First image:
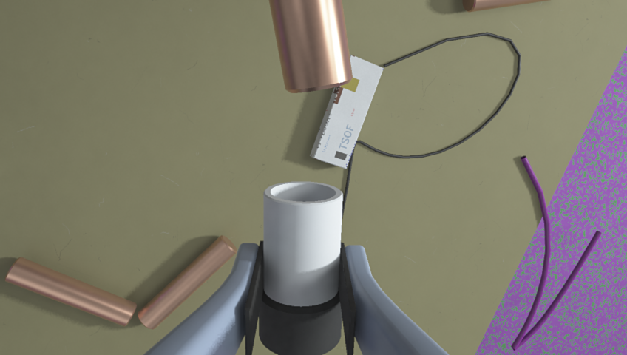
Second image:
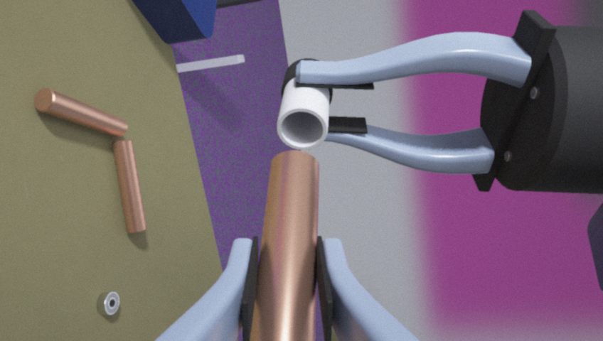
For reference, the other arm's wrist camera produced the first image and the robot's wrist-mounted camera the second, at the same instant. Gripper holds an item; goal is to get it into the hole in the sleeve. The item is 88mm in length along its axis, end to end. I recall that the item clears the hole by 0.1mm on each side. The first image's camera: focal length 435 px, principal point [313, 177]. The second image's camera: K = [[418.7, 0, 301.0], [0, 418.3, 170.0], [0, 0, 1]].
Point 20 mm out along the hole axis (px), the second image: [298, 157]
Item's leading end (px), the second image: [295, 164]
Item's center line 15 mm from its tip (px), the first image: [310, 28]
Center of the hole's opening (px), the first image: [303, 191]
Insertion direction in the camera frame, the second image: [0.08, -0.63, 0.77]
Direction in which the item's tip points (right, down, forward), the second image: [0.05, -0.77, 0.63]
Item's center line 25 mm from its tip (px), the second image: [291, 220]
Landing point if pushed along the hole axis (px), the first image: [316, 191]
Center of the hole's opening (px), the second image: [301, 129]
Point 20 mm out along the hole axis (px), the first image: [304, 121]
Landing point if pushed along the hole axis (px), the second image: [301, 122]
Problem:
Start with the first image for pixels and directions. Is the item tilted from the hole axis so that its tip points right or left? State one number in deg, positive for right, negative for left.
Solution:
11
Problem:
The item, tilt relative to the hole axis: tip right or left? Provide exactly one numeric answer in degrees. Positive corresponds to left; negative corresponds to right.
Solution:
-11
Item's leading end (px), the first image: [319, 87]
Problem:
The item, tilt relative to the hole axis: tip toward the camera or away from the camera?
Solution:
Away
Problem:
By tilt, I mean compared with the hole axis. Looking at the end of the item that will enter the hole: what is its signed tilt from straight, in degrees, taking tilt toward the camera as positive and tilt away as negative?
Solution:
-2°
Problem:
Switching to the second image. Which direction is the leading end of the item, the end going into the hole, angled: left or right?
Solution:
left
